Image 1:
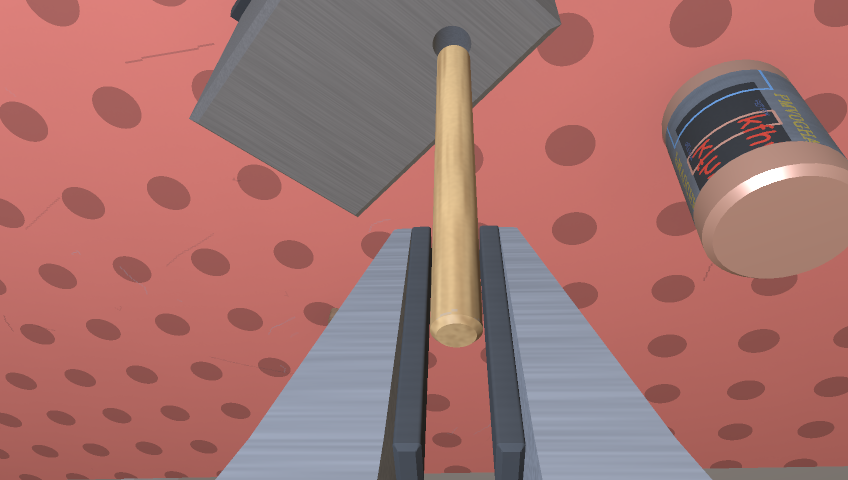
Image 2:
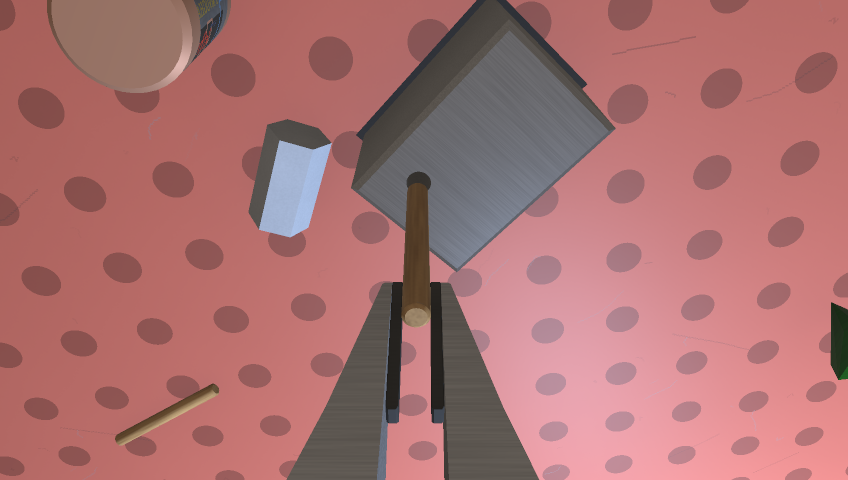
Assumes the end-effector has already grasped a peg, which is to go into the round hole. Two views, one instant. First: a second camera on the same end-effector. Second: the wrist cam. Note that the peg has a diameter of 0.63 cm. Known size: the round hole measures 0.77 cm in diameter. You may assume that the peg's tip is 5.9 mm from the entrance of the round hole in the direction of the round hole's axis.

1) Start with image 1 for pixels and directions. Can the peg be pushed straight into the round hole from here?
Yes. It's lined up and straight, so push it straight in.
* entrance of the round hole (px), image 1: [451, 44]
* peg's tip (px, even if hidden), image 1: [453, 58]
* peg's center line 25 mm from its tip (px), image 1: [454, 136]
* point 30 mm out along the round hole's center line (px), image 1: [453, 134]
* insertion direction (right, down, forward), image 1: [0.03, -0.71, 0.70]
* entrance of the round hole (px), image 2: [418, 183]
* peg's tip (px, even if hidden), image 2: [417, 191]
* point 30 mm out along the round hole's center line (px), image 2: [418, 228]
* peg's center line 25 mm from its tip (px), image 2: [417, 230]
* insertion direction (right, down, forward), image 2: [0.00, -0.48, 0.88]
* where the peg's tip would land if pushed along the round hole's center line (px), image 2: [417, 183]
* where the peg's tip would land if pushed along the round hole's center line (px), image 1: [453, 43]
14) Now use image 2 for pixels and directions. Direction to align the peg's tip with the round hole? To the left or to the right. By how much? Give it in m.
0.000 m
